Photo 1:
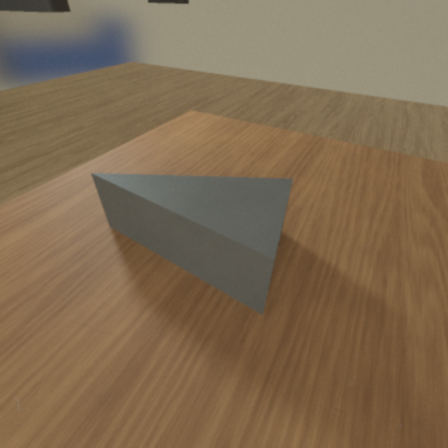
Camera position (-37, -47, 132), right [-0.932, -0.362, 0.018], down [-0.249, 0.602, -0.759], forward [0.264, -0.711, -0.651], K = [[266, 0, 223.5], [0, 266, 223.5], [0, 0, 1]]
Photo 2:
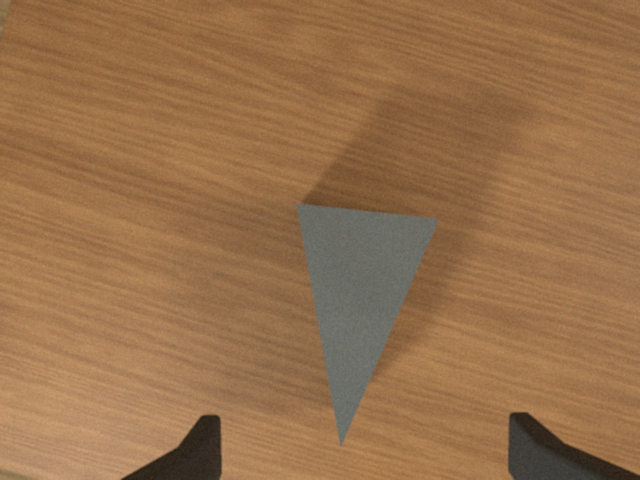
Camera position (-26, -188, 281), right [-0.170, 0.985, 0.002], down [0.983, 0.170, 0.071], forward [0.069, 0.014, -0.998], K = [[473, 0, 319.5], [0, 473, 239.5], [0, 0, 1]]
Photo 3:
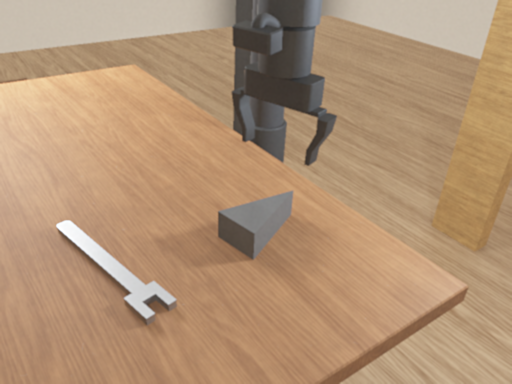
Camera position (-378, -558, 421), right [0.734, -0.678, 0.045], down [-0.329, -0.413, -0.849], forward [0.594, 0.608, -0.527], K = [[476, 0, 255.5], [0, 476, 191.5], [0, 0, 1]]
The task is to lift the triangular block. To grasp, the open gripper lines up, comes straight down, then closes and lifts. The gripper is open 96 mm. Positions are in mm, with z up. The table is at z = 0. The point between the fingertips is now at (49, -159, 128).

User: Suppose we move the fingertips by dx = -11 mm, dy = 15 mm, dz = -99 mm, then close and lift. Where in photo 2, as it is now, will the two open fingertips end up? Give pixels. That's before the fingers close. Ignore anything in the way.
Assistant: (289, 339) and (466, 338)

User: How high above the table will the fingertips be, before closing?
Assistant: 29 mm

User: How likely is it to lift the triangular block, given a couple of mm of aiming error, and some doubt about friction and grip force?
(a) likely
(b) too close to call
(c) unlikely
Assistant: a

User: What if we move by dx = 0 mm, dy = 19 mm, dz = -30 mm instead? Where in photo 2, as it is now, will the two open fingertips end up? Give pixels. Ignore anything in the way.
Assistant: (283, 416) and (524, 414)

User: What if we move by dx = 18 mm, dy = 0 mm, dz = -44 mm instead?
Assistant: (236, 433) and (459, 431)

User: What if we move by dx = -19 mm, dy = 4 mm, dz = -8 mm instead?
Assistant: (245, 384) and (520, 382)

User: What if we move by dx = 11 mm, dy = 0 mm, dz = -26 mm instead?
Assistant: (230, 439) and (476, 437)

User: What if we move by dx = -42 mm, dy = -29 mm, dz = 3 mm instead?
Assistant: (151, 312) and (449, 310)

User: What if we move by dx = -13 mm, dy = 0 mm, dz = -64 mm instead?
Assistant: (254, 349) and (459, 347)
